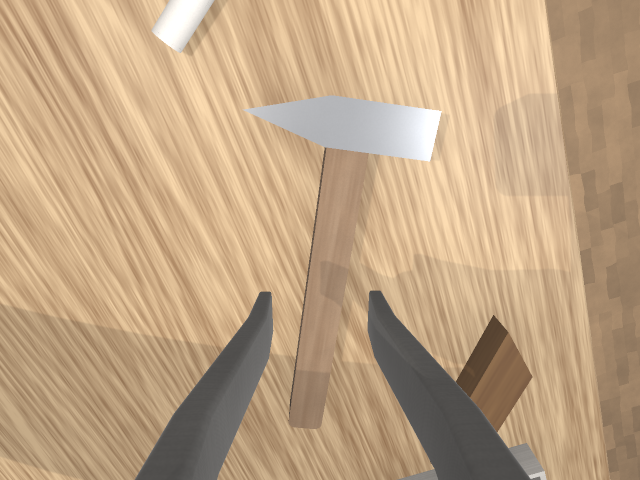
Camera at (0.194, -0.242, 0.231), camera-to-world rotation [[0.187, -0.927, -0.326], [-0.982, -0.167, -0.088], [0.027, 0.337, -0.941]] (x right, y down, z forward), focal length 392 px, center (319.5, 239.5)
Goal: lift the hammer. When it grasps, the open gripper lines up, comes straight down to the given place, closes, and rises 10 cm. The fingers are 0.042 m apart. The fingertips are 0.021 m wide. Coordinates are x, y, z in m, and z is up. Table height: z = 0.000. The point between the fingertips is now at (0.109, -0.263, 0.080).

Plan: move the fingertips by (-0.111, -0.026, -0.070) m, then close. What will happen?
A finger hits the hammer on the way in.

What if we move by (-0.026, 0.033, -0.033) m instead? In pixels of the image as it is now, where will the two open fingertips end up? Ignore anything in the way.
(208, 313) and (287, 312)

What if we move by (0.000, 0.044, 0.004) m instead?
(166, 301) and (267, 300)
